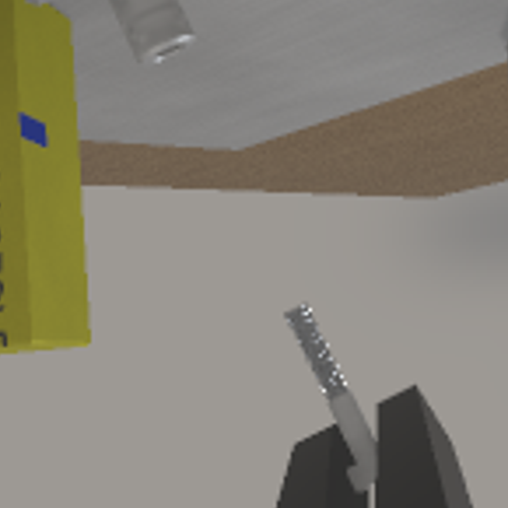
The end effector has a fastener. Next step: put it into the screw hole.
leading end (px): [295, 308]
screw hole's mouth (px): [168, 53]
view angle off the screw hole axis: 76.7 degrees
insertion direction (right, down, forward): [-0.43, -0.90, 0.04]
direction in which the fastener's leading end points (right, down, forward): [-0.45, -0.88, 0.14]
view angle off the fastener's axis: 84.0 degrees
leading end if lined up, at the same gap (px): [289, 311]
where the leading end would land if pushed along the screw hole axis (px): [176, 55]
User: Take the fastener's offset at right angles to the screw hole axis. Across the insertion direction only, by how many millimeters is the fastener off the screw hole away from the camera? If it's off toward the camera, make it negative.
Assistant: +2.7 mm
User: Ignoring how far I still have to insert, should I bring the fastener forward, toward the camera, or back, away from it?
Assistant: I should bring it forward.
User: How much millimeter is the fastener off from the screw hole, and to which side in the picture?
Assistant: 0.6 mm to the right
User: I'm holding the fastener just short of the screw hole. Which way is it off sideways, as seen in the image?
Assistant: Right.
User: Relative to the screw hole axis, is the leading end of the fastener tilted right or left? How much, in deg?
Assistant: 1.1 degrees left
